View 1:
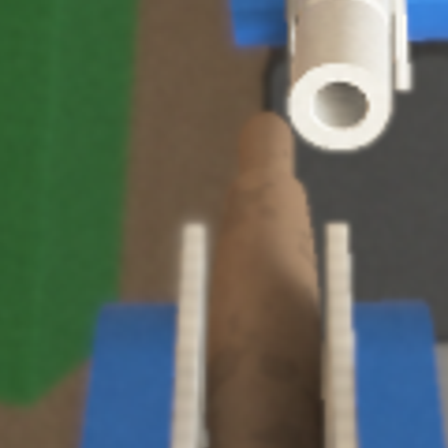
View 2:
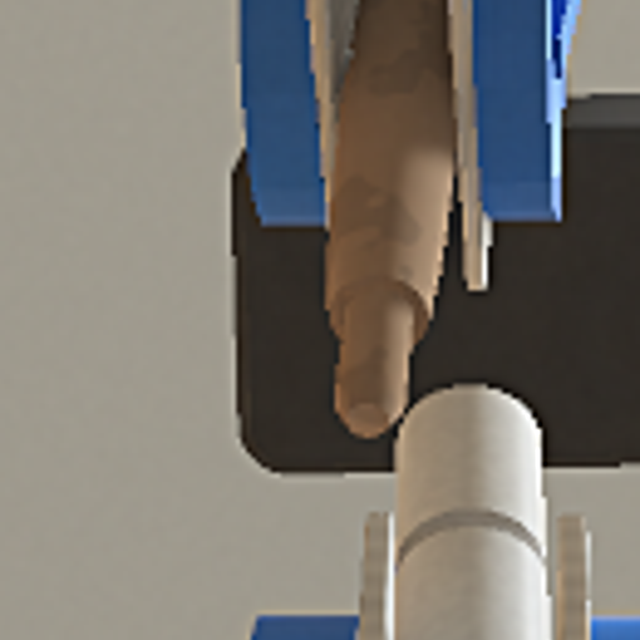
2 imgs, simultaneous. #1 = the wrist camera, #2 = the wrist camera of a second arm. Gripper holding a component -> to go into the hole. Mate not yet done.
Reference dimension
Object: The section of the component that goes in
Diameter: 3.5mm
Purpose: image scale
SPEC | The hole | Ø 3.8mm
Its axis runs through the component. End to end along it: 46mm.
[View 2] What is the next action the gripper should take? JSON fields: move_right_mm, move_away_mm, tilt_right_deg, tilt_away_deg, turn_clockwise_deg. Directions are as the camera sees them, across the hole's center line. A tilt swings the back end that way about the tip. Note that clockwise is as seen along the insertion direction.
{"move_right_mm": 4.9, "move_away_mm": -0.1, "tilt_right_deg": -3, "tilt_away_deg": 4, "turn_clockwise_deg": 0}
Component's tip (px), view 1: (266, 123)
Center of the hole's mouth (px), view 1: (339, 106)
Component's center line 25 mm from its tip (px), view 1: (264, 389)
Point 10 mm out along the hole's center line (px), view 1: (336, 192)
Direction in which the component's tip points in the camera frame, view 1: [-0.03, -0.42, 0.91]
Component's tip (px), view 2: (367, 420)
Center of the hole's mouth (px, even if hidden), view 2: (468, 444)
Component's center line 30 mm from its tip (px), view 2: (403, 77)
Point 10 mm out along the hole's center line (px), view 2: (466, 322)
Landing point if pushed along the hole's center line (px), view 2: (366, 445)
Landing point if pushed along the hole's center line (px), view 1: (267, 108)
